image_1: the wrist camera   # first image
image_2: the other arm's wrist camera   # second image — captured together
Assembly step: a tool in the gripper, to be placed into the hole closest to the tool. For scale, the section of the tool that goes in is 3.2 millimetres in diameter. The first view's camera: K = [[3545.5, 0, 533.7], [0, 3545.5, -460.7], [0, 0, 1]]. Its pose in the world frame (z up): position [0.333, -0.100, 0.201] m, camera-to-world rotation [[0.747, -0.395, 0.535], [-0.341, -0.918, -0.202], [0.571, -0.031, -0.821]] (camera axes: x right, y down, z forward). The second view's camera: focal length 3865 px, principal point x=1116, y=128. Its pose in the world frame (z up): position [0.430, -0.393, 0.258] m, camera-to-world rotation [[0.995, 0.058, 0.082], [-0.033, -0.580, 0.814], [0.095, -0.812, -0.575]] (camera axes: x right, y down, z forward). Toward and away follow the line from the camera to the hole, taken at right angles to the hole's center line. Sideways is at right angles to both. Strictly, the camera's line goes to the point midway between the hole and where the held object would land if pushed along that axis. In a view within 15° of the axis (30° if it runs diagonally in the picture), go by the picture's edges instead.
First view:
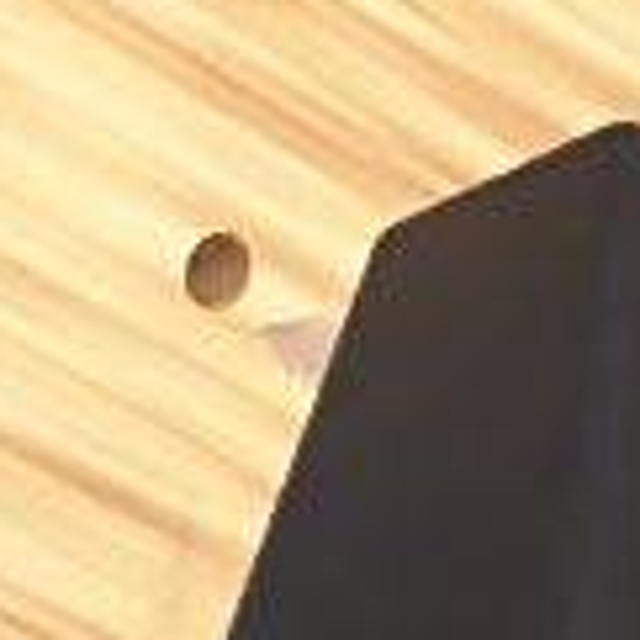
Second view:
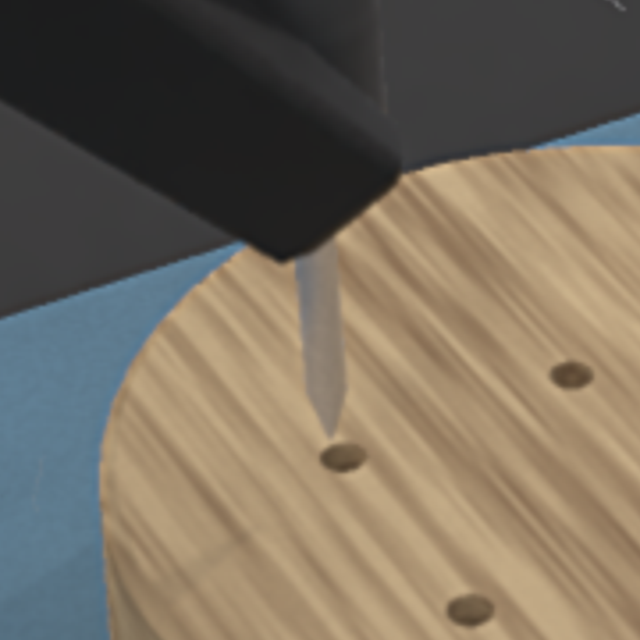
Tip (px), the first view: x=264, y=330
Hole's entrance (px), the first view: x=218, y=272
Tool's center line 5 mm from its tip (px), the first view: x=317, y=349
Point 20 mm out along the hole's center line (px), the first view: x=458, y=338
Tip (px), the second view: x=330, y=437
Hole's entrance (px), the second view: x=343, y=457
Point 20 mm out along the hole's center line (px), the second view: x=338, y=254
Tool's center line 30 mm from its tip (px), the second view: x=304, y=119
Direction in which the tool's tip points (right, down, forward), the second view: [-0.05, 0.82, 0.57]
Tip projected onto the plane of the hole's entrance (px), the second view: x=331, y=474
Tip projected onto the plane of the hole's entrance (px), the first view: x=223, y=318

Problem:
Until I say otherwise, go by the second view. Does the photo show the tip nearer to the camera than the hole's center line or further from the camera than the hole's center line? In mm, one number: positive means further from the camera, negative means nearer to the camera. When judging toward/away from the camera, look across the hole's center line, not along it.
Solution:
-1.9

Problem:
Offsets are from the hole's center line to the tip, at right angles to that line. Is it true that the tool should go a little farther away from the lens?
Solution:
Yes

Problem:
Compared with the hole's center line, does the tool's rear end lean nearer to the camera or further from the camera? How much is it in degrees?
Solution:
Further, 1°

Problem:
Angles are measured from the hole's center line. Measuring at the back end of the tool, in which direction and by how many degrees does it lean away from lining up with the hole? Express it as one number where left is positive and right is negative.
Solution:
+2°

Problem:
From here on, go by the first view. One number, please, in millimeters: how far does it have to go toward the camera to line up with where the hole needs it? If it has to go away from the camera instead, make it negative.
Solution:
+1.0 mm

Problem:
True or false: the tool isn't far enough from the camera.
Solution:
False
